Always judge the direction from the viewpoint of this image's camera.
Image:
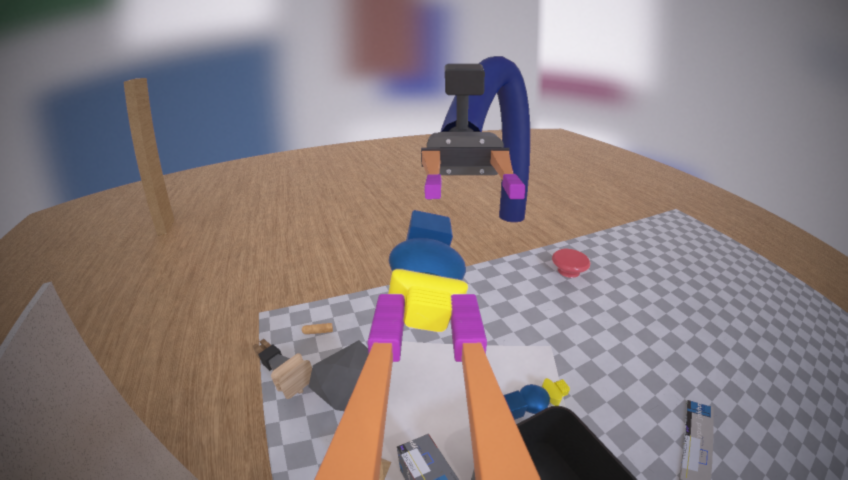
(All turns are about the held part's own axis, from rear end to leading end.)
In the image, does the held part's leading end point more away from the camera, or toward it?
away
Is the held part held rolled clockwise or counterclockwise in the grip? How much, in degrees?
clockwise, 12.3 degrees
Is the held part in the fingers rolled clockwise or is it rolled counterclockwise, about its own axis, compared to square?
clockwise
